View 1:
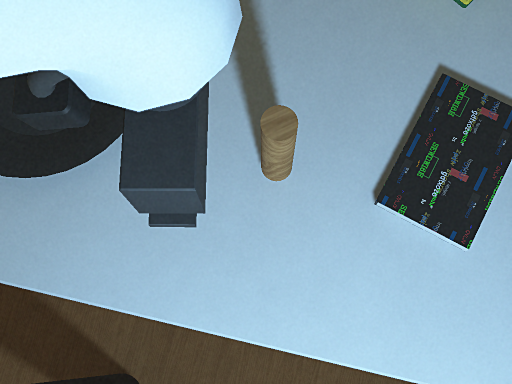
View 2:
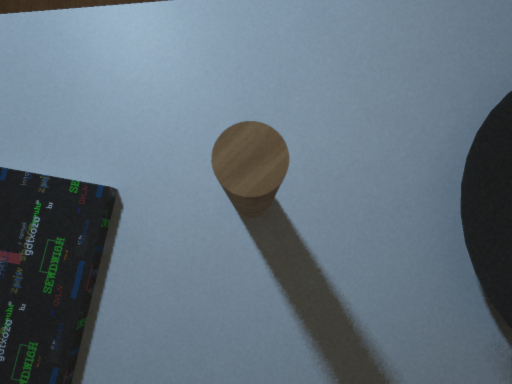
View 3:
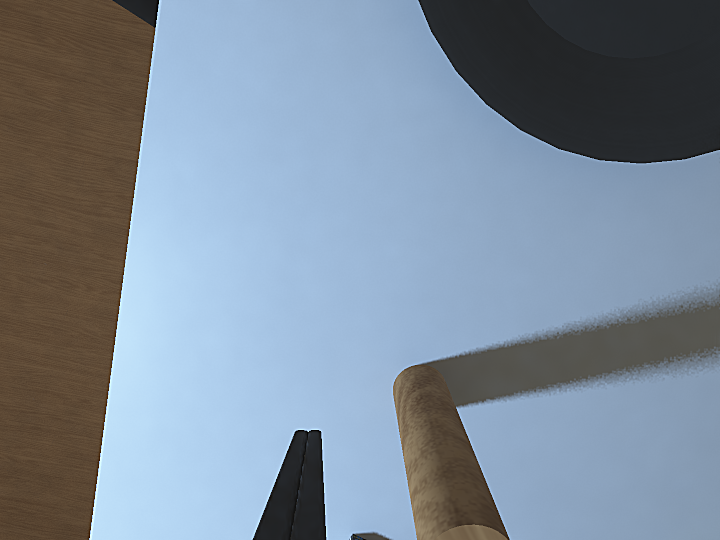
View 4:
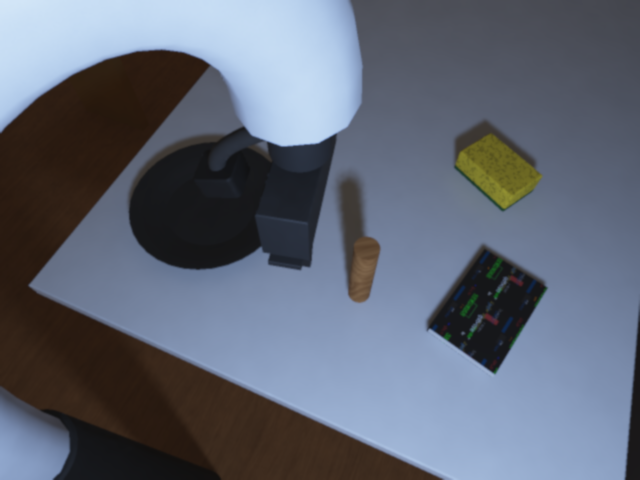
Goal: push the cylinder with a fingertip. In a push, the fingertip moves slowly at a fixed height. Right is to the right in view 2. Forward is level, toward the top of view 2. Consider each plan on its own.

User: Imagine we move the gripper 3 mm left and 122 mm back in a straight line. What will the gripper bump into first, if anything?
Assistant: Nothing

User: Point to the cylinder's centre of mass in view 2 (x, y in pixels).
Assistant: [251, 184]

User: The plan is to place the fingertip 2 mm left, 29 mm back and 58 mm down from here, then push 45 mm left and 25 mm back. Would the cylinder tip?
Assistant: Yes.

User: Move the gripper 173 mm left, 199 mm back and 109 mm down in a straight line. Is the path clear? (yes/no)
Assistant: no
